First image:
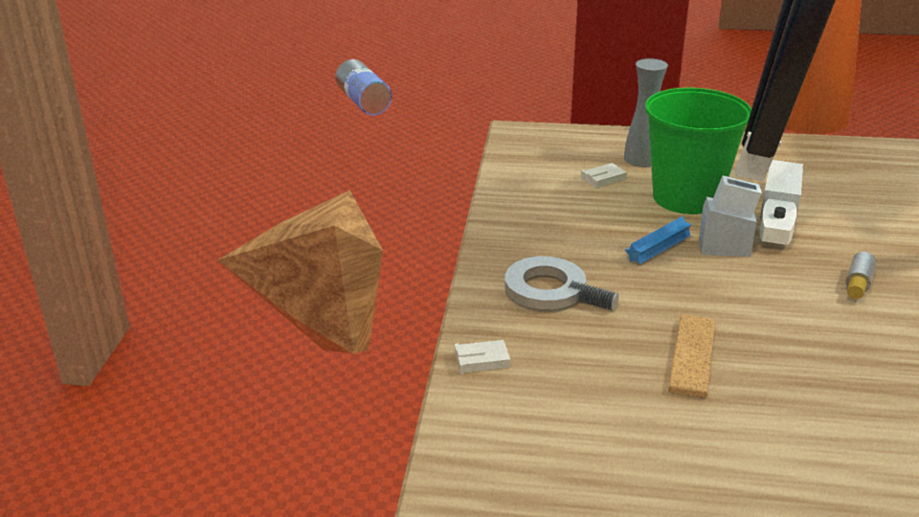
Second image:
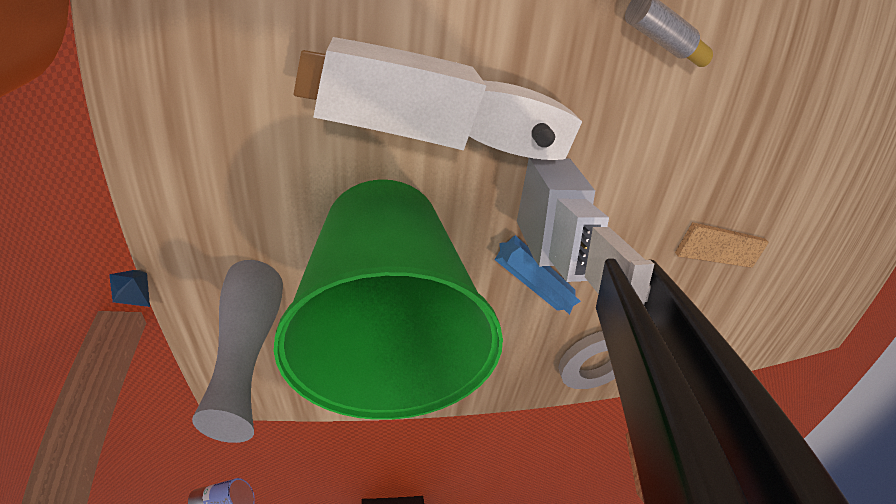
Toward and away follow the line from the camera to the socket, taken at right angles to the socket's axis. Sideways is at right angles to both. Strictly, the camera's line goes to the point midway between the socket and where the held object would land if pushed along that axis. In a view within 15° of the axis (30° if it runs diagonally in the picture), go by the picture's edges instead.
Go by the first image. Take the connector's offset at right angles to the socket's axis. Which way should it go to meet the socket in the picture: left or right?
Left
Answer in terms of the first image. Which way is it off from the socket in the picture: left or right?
Right
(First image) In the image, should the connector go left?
Yes
